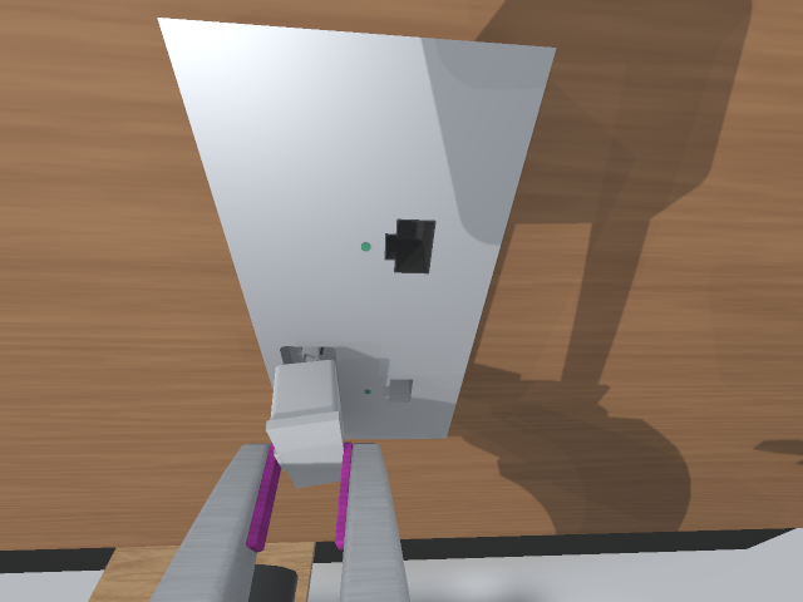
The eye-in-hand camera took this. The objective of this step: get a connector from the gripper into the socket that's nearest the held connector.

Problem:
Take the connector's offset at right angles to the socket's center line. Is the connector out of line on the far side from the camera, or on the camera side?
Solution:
On the camera side, 2 mm.

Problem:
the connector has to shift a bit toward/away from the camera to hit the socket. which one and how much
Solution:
away, 2 mm

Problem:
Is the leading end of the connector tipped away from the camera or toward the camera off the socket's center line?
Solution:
Toward

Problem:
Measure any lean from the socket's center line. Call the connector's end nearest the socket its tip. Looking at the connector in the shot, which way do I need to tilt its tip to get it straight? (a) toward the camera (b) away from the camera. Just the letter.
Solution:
b

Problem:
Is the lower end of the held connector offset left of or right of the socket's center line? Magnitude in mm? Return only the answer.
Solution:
0 mm

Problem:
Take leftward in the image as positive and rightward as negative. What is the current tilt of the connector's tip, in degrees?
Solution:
10°

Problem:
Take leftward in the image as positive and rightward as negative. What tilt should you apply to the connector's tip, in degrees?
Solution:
-10°

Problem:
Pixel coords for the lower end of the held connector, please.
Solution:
[314, 400]

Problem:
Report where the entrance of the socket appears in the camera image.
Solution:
[315, 391]

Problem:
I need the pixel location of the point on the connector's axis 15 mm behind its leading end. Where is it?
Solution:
[314, 452]

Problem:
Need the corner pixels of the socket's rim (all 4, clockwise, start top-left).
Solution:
[278, 346], [335, 346], [343, 425], [299, 425]

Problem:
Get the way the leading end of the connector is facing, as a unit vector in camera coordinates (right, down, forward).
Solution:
[-0.18, -0.70, 0.69]

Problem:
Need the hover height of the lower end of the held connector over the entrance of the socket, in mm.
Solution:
5 mm

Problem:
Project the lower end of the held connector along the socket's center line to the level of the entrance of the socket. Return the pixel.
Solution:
[317, 386]
